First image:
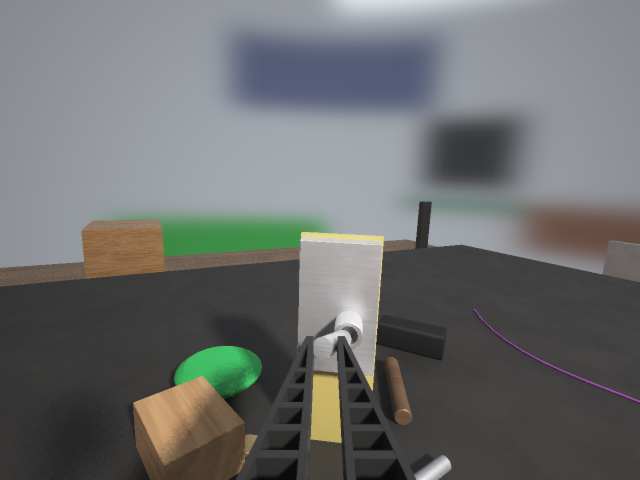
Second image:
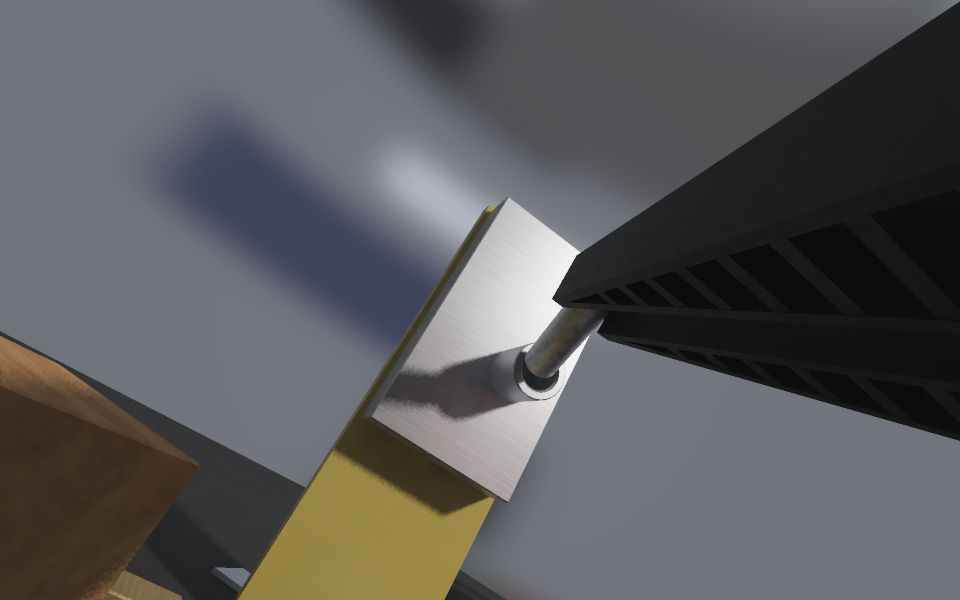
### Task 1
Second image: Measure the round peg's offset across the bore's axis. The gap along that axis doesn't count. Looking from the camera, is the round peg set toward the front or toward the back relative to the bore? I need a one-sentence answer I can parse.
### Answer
It is set toward the front.
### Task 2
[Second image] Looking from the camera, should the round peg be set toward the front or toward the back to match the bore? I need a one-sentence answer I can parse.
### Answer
It should be set toward the back.
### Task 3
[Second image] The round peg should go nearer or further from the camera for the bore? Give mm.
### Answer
Further, 2.0 mm.
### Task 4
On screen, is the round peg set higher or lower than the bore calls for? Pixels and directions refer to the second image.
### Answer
higher
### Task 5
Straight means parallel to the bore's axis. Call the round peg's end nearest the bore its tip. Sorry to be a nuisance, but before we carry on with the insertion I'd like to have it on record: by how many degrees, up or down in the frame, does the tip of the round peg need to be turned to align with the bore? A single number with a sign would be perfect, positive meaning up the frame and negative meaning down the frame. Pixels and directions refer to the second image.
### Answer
+23°
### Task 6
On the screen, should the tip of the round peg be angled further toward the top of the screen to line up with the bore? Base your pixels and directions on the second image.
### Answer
Yes
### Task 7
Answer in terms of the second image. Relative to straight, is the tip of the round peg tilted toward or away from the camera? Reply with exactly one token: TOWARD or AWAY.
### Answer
TOWARD
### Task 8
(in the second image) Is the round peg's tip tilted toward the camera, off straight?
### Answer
Yes.
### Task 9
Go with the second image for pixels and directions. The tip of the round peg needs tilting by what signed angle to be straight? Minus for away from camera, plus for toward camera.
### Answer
-4°
